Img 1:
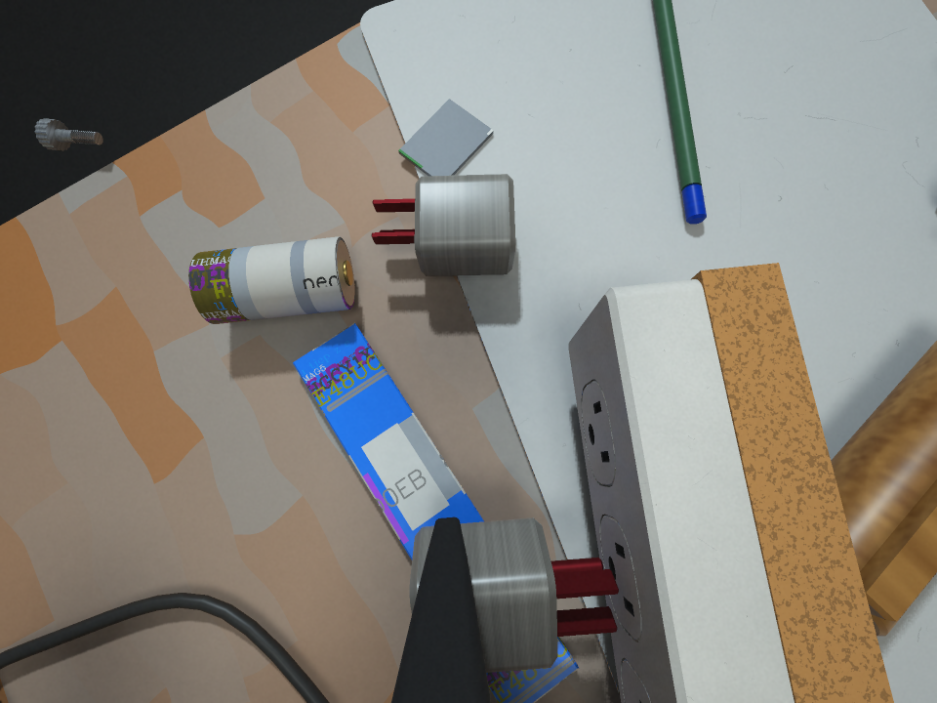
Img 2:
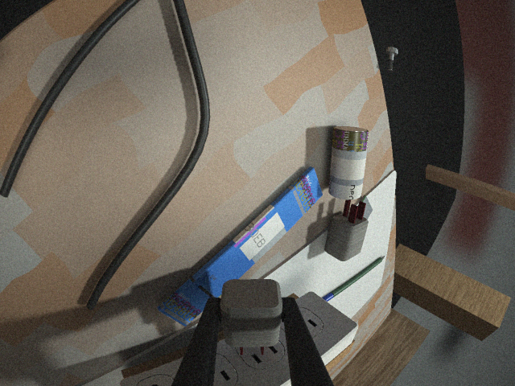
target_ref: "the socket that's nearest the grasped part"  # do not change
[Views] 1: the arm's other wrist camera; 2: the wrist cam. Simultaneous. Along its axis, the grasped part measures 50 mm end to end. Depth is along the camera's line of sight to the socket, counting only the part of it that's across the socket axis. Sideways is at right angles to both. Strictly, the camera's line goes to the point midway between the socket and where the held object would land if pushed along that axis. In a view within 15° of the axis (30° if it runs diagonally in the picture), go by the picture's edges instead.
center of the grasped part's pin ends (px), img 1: (608, 583)
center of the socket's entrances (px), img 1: (618, 573)
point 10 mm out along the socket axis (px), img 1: (579, 577)
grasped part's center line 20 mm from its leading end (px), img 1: (531, 590)
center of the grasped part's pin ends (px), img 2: (251, 345)
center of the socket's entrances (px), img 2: (260, 348)
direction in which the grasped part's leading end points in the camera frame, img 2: [0.00, 0.93, 0.36]
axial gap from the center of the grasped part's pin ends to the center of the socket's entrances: 1.9 mm
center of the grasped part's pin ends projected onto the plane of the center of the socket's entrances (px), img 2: (251, 346)
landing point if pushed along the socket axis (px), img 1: (615, 583)
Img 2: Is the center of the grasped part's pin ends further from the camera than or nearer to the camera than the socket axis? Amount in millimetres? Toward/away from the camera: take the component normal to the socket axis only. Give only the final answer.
1.7 mm further
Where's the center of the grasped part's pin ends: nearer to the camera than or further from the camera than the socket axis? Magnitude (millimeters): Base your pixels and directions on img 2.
1.7 mm further
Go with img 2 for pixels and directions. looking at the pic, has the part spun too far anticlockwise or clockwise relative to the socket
clockwise
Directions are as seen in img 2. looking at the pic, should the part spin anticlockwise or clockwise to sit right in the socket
anticlockwise
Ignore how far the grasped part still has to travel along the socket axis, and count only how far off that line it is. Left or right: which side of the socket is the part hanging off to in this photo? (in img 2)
left
